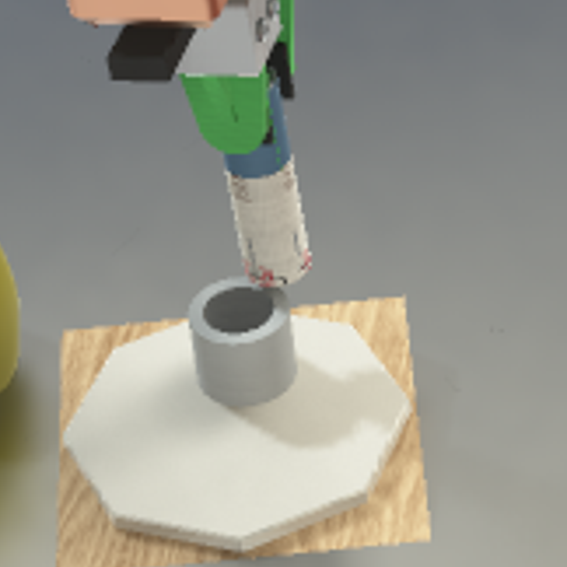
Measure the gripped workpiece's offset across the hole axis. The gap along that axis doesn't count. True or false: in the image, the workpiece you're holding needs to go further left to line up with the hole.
True
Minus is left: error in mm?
10 mm
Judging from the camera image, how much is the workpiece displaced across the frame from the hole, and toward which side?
10 mm toward the right
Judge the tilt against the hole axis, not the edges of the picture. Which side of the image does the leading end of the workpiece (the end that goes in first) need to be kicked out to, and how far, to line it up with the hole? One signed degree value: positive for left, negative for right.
3°
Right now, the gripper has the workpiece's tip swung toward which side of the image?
Right
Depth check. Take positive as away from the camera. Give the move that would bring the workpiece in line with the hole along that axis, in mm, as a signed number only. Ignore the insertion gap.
-8
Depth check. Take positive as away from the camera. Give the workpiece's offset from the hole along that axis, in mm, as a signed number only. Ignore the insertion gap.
+8
